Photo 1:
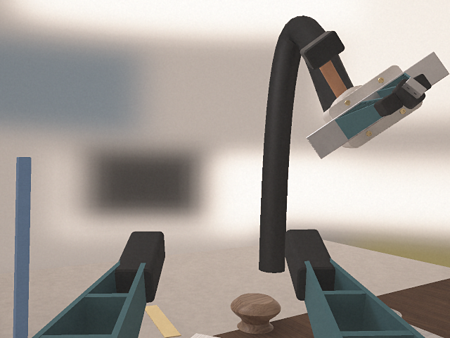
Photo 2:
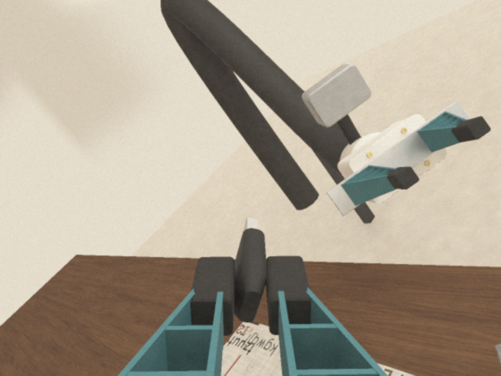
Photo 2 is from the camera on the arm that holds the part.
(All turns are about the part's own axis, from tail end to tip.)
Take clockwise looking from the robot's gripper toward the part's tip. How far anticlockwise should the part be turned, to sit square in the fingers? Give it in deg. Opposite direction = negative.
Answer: 14
